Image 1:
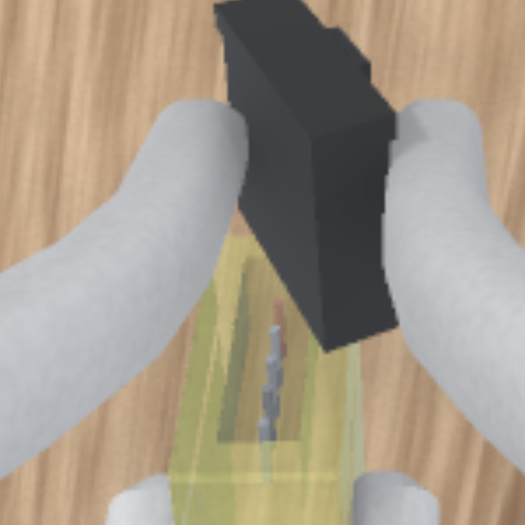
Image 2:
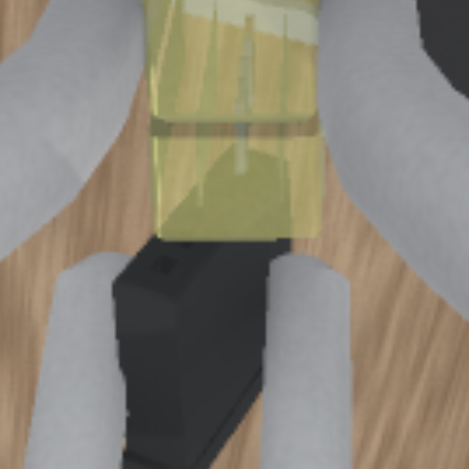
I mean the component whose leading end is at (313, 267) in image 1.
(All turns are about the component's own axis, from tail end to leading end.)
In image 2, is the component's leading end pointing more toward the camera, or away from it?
Toward
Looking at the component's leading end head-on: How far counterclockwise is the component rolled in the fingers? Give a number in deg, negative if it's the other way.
-26
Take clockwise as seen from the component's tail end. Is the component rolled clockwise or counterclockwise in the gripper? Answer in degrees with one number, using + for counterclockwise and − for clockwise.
26
